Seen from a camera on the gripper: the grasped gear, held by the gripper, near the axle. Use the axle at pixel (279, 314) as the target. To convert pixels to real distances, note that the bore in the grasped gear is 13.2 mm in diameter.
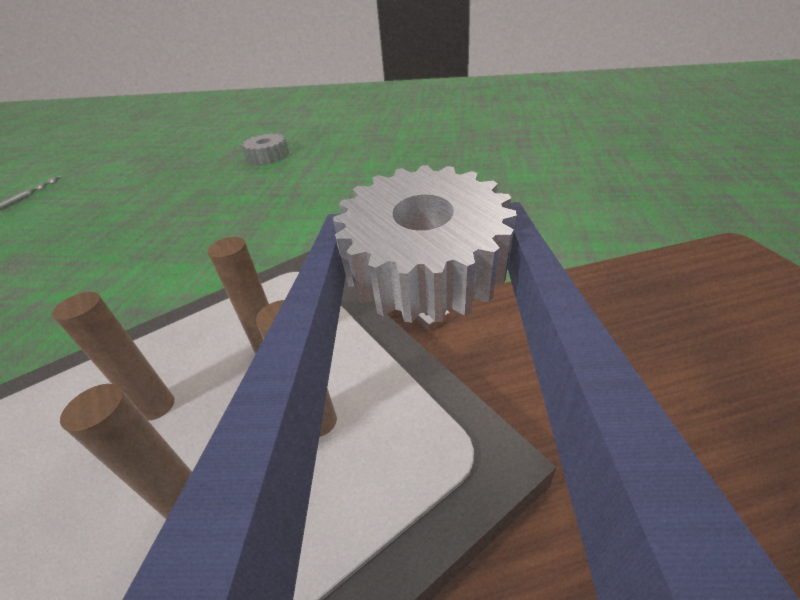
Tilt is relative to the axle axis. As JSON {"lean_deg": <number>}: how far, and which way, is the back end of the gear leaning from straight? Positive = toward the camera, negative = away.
{"lean_deg": 6.1}
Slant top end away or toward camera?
away
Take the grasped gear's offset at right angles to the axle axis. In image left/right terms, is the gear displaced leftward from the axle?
No
